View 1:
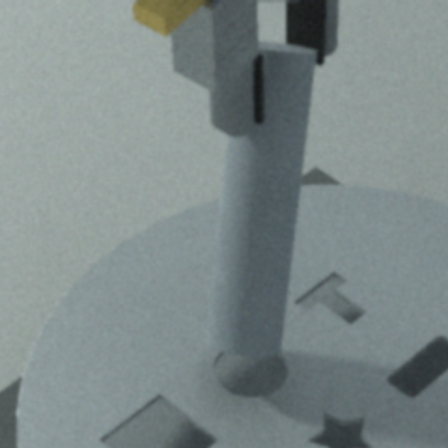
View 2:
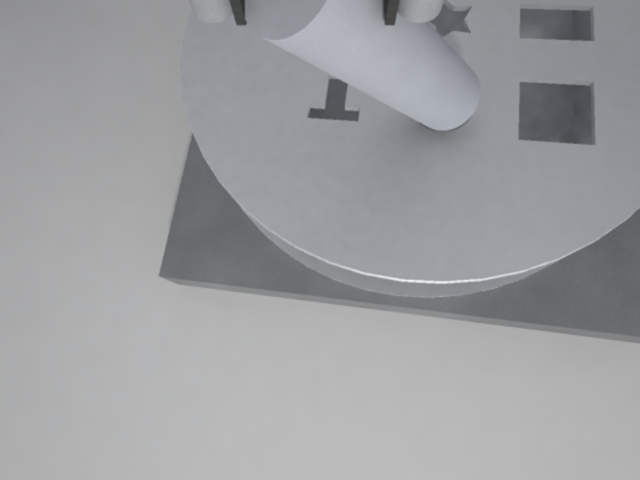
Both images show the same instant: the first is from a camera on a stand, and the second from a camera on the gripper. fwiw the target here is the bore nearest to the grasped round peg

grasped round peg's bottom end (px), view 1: (243, 345)
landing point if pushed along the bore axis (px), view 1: (243, 364)
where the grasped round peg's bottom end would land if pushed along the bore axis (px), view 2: (442, 110)
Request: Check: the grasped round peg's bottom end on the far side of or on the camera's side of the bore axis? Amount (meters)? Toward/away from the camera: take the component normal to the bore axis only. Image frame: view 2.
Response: camera's side, 0.003 m
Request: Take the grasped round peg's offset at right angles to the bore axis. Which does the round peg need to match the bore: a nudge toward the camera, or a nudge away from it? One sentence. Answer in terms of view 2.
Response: It needs a nudge away from the camera.
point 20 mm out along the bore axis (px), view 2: (451, 70)
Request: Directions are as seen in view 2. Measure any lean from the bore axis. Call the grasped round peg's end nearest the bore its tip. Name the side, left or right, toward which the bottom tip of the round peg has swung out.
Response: right
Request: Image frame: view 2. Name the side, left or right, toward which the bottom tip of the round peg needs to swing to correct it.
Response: left
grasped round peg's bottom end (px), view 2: (446, 97)
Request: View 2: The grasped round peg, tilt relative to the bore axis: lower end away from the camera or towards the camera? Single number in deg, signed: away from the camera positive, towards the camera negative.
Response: 24
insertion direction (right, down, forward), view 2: [0.11, 0.27, 0.96]
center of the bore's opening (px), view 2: (442, 103)
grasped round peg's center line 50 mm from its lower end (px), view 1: (261, 189)
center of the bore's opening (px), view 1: (250, 368)
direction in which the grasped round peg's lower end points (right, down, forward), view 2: [0.57, -0.02, 0.82]
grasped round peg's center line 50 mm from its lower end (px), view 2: (386, 50)
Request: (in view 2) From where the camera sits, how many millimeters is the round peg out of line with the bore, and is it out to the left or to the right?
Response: 1 mm, to the right
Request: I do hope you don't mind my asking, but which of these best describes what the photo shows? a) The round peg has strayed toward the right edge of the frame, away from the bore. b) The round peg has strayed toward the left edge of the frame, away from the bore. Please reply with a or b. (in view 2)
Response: a
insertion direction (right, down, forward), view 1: [-0.05, 0.56, 0.83]
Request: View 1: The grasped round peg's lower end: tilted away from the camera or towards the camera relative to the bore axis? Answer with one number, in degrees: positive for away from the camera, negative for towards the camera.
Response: -32
